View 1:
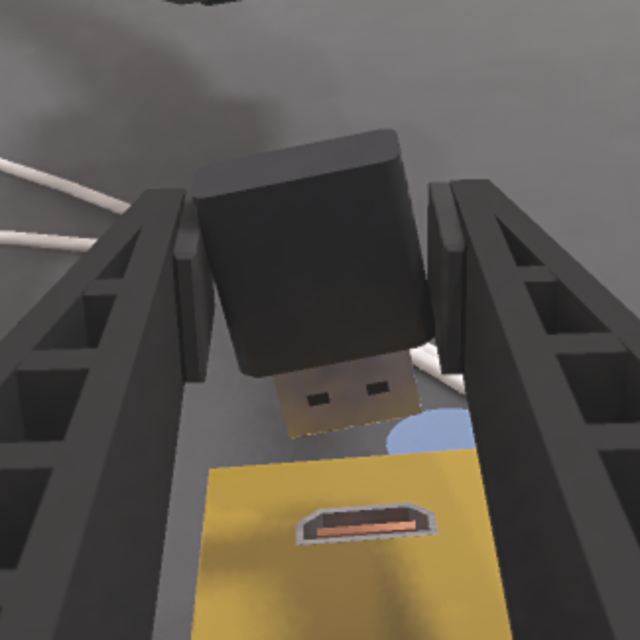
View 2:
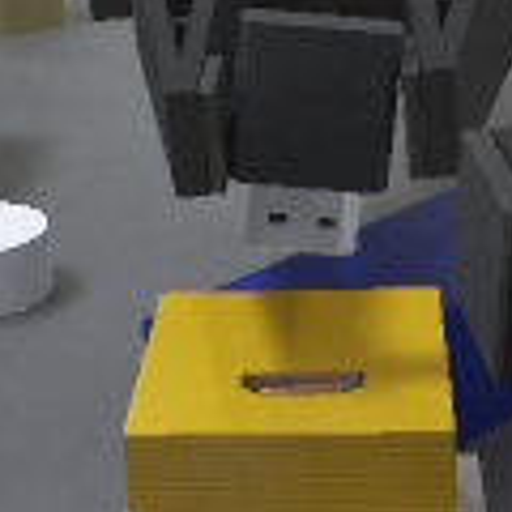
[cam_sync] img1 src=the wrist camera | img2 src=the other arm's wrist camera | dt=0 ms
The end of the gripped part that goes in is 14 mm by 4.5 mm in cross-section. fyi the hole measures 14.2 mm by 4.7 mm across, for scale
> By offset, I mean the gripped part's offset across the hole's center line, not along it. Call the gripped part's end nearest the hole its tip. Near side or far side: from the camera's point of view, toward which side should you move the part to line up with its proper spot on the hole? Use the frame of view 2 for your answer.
Near side
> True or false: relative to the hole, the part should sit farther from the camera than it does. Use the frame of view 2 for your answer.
False
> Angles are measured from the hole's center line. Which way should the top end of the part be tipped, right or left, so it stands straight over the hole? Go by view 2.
It should be tipped left.
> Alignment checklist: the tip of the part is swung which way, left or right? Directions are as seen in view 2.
left
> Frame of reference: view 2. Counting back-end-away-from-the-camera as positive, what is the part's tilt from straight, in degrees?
2 degrees
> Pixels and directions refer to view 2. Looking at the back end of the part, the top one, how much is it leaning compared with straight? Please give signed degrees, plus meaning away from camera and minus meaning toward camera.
+2°
